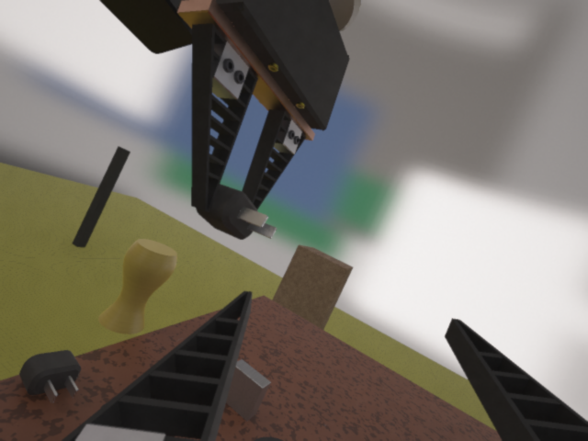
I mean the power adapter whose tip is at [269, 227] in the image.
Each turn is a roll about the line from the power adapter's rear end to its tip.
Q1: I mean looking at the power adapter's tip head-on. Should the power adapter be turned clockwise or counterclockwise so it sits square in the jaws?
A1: counterclockwise
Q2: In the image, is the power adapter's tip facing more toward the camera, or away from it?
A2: toward
